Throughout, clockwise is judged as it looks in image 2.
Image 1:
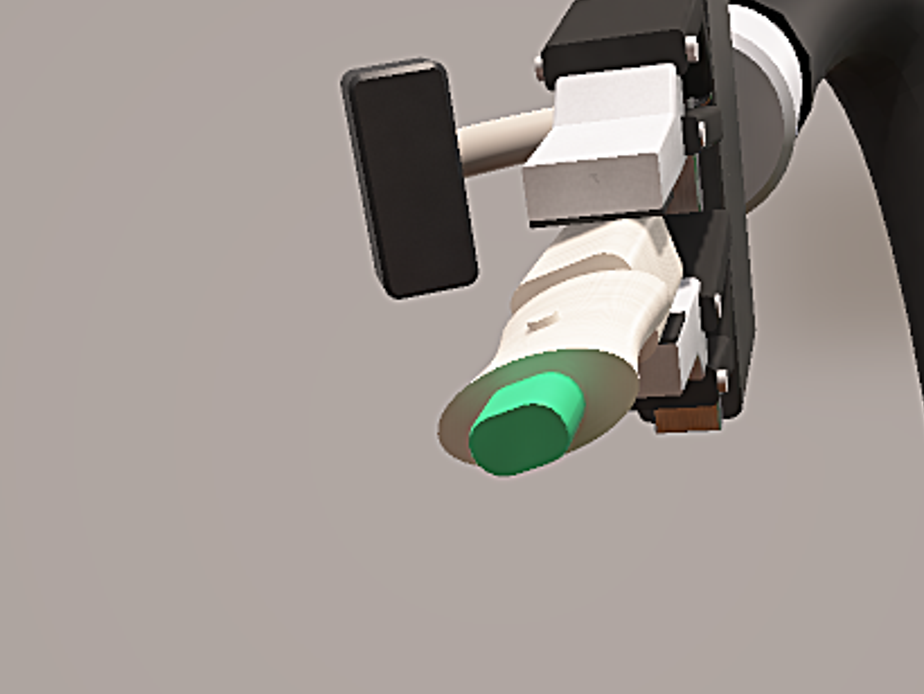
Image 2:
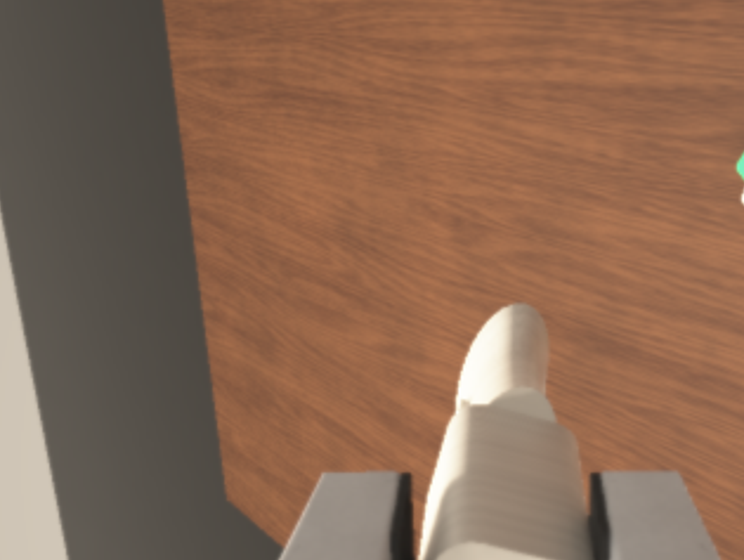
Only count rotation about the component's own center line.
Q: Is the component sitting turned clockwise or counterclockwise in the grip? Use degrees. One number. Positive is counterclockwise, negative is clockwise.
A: -16
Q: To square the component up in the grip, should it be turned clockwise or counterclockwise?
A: counterclockwise
